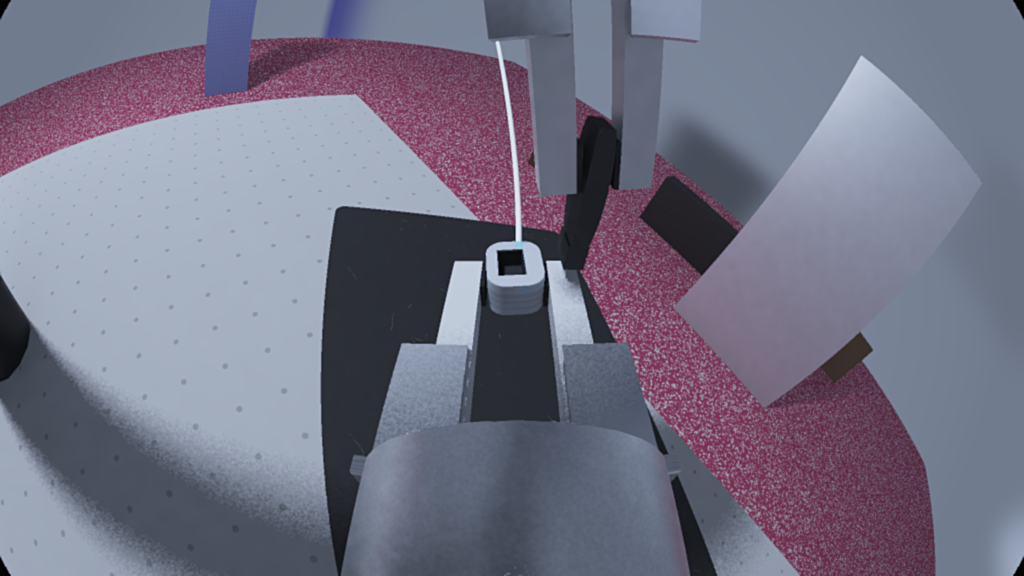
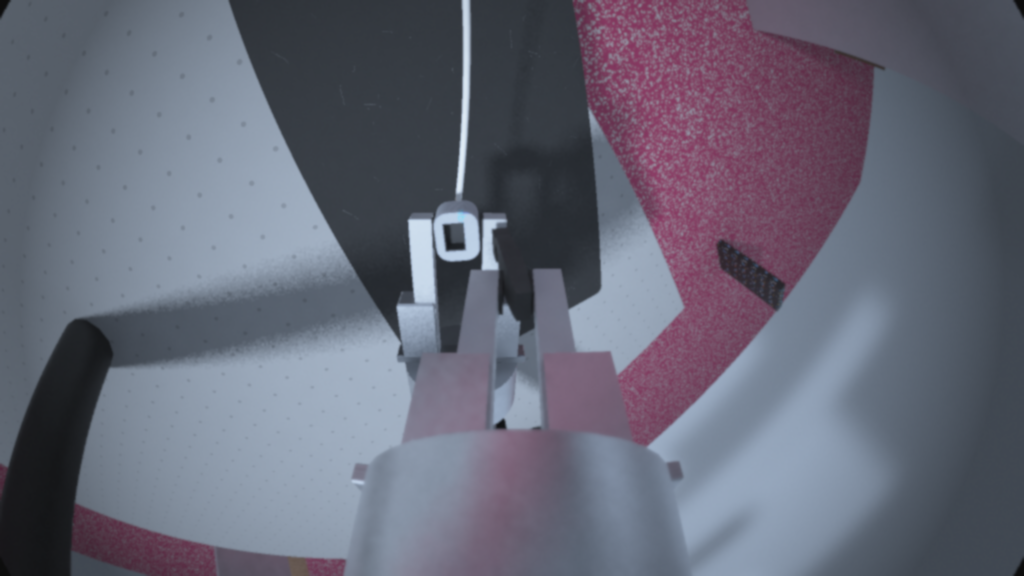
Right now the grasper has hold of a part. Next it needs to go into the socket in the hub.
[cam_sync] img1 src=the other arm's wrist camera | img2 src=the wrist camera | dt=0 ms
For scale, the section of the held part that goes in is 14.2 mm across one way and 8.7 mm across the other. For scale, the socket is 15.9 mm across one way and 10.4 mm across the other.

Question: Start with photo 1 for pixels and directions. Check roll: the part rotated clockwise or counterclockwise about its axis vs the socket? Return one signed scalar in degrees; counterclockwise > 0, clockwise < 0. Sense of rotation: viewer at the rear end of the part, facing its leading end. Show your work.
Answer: Across its leading end, its midline runs from [560, 259] to [578, 259]
Matched to the socket, that would run from [560, 259] to [578, 259]
So it's rolled about 0°
Final answer: 0
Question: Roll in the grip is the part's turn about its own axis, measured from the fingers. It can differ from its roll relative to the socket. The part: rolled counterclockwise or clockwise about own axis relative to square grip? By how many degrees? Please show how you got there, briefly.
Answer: Across its leading end, its midline runs from [560, 259] to [578, 259]
Square in the fingers, that would run from [560, 259] to [578, 259]
So it's rolled about 0°
Final answer: 0 degrees
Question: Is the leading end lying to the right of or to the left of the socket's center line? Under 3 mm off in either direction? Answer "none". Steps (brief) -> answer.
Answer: Leading end at [569, 259], socket at [511, 261]
Gap along the axis ≈ 1.6 mm
Pushed straight in, it lands at [569, 262]
Its miss has a component of 58.1 px right
Scale that way ≈ 2.41 px/mm
Offset = 58.1 / 2.41 = 24.1 mm
Final answer: right
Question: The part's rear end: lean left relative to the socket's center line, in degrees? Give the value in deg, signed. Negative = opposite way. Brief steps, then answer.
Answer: Leading end at [569, 259]
50 mm back along its center line: [596, 146]
If it were straight, that would be at [582, 145]
The difference has a component of 14.0 px right
At about 2.92 px/mm, that's 14.0 / 2.92 = 4.8 mm
Its rear end leans asin(4.8 / 50) = 6° that way, so its leading end points left
Final answer: -6
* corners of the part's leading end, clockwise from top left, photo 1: [557, 249], [575, 249], [582, 270], [562, 269]
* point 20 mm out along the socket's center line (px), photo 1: [511, 221]
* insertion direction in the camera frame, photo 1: [0.00, 0.72, 0.69]
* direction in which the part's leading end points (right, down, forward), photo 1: [-0.10, 0.73, 0.68]
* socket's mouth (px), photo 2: [454, 237]
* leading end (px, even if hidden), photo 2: [499, 239]
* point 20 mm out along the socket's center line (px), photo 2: [452, 256]
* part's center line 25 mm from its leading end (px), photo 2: [508, 263]
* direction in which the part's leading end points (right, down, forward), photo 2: [-0.19, -0.57, 0.80]
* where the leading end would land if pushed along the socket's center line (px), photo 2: [499, 237]
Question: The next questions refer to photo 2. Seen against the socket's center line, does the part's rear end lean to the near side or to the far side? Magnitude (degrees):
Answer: 0 degrees
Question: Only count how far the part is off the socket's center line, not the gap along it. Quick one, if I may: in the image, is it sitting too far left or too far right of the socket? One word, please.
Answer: right
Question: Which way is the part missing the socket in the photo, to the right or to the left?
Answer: It's missing it to the right.
